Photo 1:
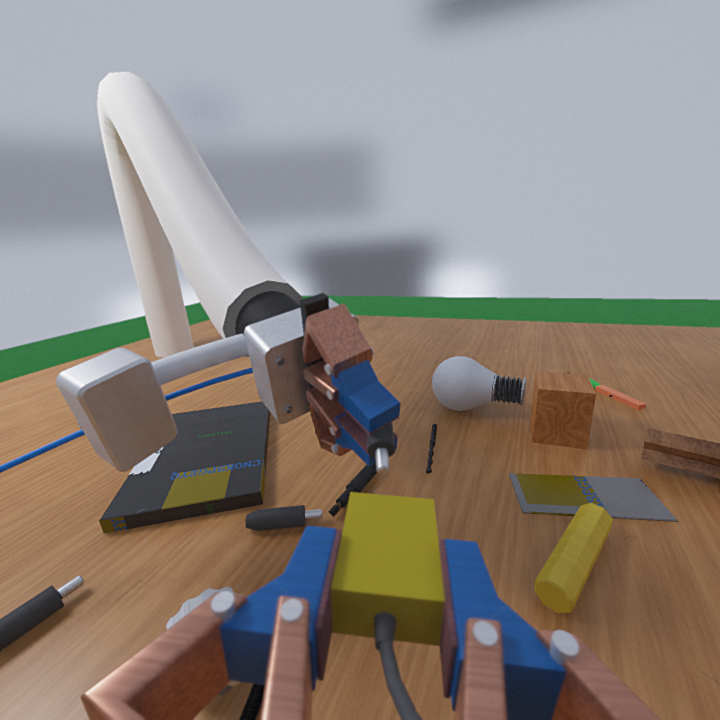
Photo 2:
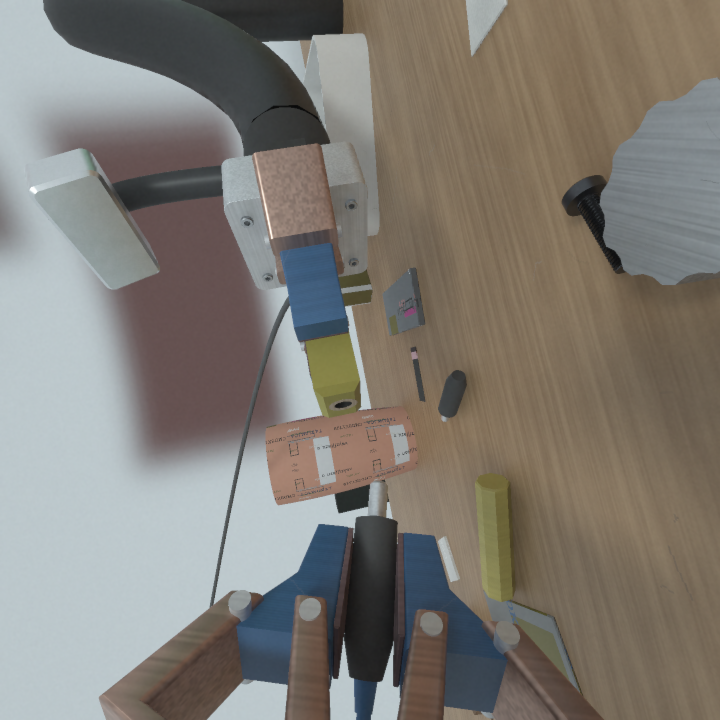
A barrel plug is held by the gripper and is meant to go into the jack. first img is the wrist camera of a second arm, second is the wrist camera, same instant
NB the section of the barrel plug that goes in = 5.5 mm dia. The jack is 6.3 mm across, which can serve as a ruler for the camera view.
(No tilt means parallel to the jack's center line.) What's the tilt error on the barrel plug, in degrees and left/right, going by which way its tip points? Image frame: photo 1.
8° right
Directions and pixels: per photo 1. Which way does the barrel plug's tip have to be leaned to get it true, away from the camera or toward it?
Toward
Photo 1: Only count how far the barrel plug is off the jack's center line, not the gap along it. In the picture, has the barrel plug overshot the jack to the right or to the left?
It has overshot to the left.
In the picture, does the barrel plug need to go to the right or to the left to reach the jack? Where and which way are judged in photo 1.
It needs to go to the right.
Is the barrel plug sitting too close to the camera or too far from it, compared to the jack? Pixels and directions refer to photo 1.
Too far
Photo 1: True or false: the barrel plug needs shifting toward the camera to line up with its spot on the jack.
True
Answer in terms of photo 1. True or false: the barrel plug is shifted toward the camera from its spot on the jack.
False
